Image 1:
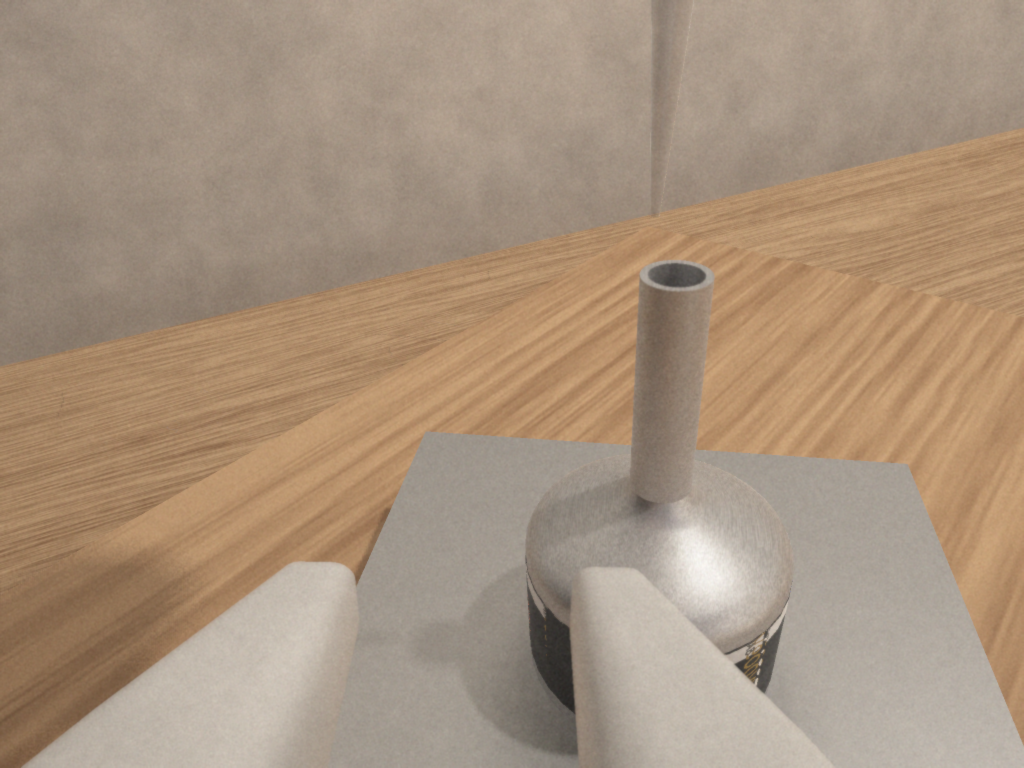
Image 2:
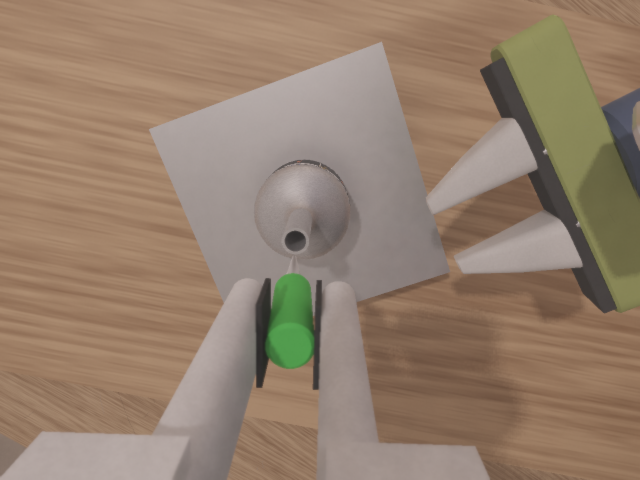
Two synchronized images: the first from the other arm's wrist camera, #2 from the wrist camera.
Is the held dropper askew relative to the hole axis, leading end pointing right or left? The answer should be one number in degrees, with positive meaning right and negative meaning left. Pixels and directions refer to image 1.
-1
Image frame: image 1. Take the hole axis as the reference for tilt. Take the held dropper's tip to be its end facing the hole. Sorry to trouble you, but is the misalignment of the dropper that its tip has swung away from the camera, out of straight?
Yes
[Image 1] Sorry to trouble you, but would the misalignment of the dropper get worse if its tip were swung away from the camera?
Yes
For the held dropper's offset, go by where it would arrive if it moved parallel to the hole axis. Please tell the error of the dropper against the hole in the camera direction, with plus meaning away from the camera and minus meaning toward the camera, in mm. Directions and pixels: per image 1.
+1.3 mm
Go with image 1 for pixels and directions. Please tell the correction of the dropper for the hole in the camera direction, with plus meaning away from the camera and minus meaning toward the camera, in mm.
-1.3 mm
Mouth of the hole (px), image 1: (676, 274)
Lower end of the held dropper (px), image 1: (655, 215)
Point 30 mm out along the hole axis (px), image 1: (691, 86)
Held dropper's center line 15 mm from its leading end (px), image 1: (662, 122)
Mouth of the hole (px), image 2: (295, 241)
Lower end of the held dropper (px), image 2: (294, 256)
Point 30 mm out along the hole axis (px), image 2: (290, 261)
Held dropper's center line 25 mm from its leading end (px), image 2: (293, 273)
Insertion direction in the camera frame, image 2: [0.01, -0.25, 0.97]
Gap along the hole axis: 9.8 mm
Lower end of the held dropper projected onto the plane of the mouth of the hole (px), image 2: (295, 250)
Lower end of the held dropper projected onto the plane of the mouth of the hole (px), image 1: (651, 270)
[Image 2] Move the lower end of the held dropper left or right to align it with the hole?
Left
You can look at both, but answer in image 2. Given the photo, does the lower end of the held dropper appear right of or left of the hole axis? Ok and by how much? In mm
1.1 mm right
